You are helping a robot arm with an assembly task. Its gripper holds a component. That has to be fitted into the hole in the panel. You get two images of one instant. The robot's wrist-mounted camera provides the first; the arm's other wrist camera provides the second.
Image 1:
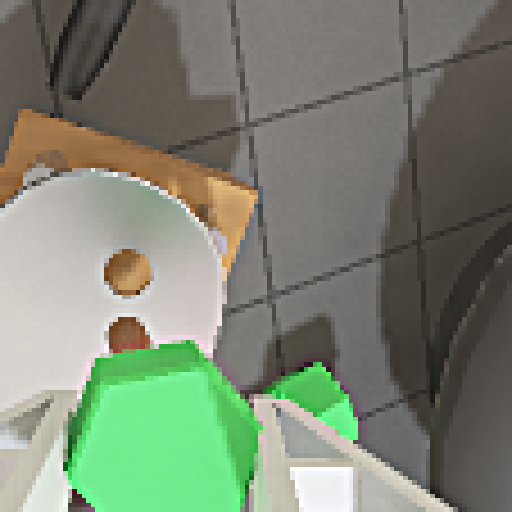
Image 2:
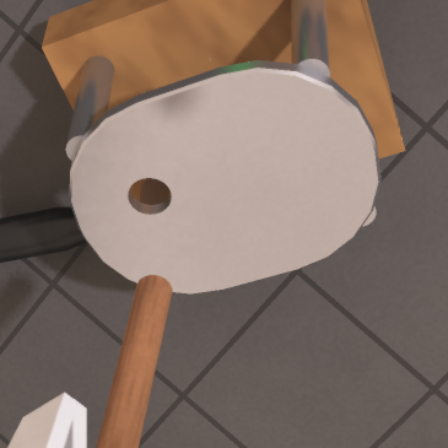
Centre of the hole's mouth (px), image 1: (127, 273)
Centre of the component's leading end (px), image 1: (126, 335)
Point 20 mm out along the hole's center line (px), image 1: (127, 304)
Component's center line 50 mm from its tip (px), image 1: (167, 454)
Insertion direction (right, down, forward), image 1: [-0.06, -0.26, 0.96]
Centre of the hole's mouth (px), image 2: (149, 196)
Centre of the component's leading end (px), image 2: (154, 287)
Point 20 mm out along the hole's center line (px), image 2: (138, 284)
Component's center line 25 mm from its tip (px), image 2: (124, 418)
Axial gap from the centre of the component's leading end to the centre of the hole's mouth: 23 mm
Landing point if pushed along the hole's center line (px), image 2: (165, 185)
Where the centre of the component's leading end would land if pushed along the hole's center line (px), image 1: (127, 295)

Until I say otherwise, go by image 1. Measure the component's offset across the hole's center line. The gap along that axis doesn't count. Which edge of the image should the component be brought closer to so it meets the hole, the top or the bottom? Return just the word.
top

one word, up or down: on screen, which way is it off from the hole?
down

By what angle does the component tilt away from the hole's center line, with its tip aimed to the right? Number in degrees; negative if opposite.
-4

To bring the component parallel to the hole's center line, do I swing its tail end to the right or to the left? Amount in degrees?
Left, 4 deg

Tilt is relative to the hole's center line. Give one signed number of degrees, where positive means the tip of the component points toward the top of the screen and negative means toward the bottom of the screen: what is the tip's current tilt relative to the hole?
-2

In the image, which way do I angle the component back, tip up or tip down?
Tip up

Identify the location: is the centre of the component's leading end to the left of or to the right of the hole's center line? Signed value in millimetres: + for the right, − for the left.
0

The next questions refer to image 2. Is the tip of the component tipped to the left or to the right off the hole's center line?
Right

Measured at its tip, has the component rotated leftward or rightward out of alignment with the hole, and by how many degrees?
Rightward, 4°
